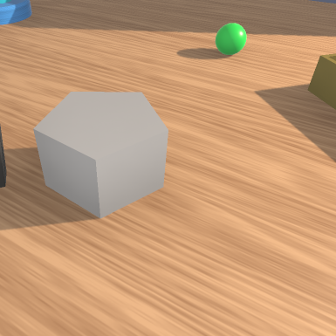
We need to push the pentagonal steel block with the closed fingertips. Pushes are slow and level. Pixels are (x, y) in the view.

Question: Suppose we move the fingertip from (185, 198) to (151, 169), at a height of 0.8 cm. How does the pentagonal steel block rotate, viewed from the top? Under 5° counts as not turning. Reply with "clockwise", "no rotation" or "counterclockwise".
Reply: counterclockwise
